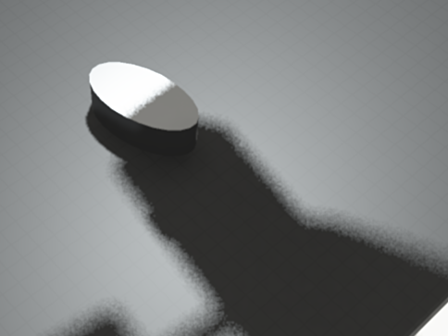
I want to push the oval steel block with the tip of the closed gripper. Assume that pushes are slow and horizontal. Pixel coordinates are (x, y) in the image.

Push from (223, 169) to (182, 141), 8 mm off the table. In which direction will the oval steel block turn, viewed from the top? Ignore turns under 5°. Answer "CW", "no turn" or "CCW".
no turn
